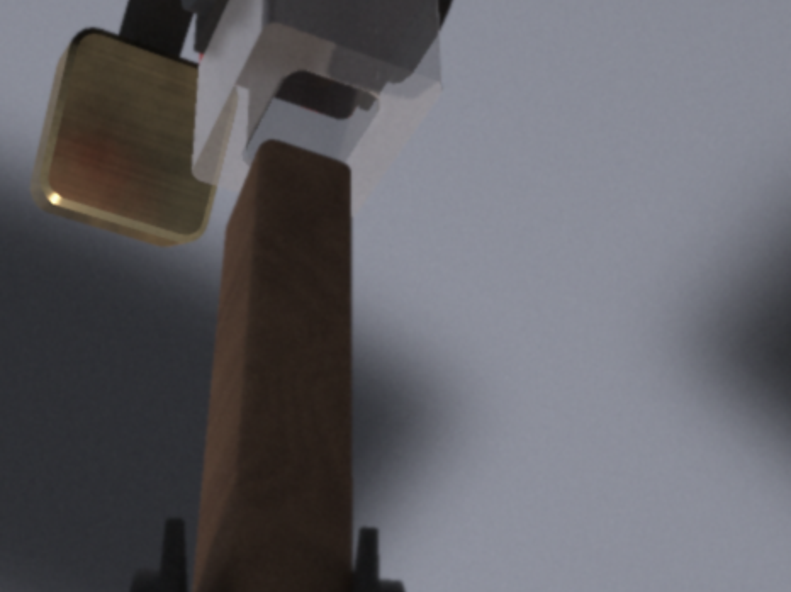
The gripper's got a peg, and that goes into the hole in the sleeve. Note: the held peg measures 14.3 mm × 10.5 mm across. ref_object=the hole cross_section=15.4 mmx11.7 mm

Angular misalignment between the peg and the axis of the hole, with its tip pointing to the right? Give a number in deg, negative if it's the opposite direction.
1

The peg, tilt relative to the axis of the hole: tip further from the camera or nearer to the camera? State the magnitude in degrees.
Further, 11°

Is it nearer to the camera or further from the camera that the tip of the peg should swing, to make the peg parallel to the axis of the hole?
Nearer

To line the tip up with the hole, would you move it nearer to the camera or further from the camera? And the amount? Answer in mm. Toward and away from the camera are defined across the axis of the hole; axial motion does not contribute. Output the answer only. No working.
Further, 2.5 mm

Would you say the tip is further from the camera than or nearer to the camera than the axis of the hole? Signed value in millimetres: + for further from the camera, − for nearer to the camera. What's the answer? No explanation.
-2.5

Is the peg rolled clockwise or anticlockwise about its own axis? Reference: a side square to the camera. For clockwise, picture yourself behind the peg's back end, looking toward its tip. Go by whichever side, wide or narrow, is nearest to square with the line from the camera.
Clockwise

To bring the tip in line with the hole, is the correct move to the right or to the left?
Right

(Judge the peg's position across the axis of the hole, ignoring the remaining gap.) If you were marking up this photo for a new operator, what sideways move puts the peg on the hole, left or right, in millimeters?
Right, 2.6 mm

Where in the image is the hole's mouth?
(311, 133)

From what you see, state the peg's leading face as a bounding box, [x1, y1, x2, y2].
[221, 134, 356, 264]

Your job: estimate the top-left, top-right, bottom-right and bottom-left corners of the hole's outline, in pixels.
(291, 68), (387, 101), (329, 190), (240, 162)

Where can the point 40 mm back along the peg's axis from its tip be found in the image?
(274, 482)

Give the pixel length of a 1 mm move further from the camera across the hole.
6.5

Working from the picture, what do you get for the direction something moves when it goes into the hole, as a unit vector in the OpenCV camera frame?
[0.02, -0.91, 0.42]

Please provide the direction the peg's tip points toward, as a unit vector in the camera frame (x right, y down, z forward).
[0.04, -0.81, 0.58]

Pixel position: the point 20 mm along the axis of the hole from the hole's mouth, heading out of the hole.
(309, 271)

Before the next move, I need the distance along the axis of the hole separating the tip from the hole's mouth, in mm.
12.7 mm

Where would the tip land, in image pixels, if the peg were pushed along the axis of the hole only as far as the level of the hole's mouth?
(288, 116)

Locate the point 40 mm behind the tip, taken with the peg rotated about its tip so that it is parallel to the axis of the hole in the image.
(279, 528)
